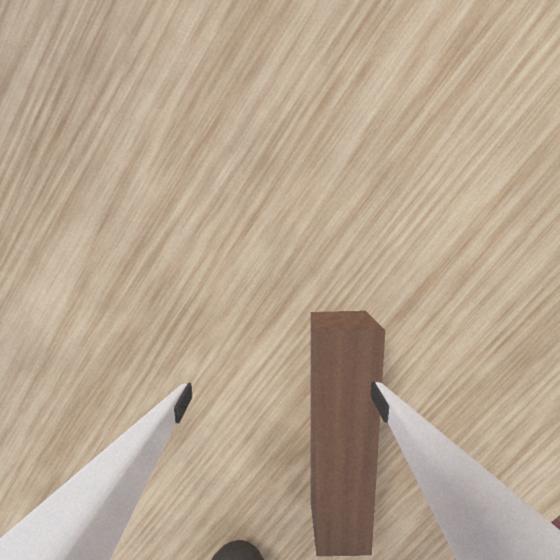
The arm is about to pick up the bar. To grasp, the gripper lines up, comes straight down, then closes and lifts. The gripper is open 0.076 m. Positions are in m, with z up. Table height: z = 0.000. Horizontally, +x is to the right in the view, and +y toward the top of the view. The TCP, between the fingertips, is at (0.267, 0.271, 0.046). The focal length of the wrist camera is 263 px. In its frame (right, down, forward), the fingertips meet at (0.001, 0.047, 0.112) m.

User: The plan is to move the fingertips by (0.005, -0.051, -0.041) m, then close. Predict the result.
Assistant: A finger hits the bar on the way in.

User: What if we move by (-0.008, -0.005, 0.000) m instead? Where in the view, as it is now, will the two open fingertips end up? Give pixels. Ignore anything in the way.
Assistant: (174, 399) and (351, 398)

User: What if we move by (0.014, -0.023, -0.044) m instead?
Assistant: (241, 379) and (365, 378)

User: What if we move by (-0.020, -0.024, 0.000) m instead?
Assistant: (151, 438) and (322, 437)
